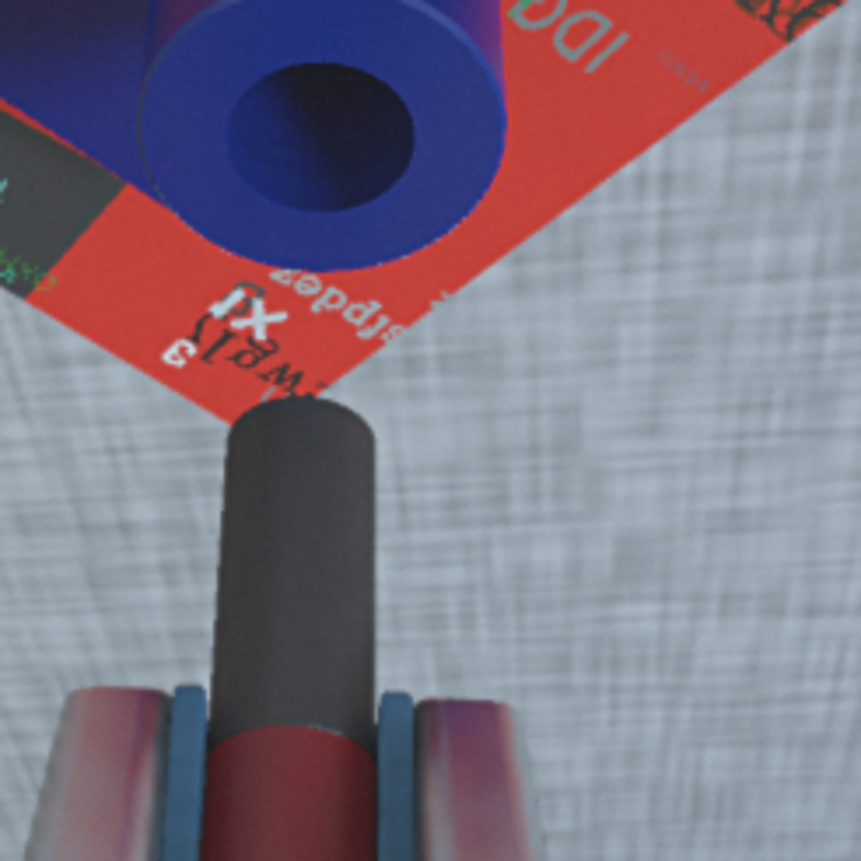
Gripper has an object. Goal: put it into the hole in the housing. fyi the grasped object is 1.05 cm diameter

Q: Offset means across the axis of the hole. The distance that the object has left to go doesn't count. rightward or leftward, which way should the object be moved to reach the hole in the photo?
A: rightward

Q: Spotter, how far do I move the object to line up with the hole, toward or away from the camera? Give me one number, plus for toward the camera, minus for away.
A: +17.9 mm

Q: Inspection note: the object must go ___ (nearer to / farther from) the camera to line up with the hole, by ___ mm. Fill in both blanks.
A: Nearer to, 17.9 mm
